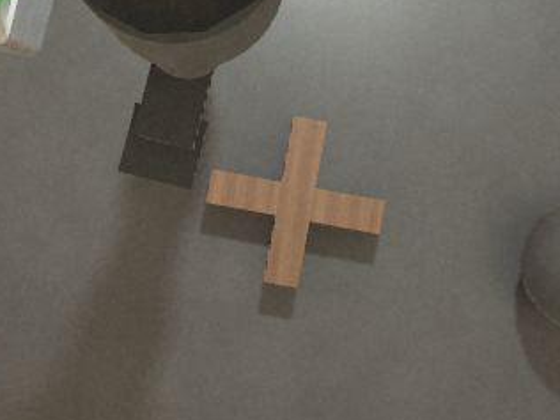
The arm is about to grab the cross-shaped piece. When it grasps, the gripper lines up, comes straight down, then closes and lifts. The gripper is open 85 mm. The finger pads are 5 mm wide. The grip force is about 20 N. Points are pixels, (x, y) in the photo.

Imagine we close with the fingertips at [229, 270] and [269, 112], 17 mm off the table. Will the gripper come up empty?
No
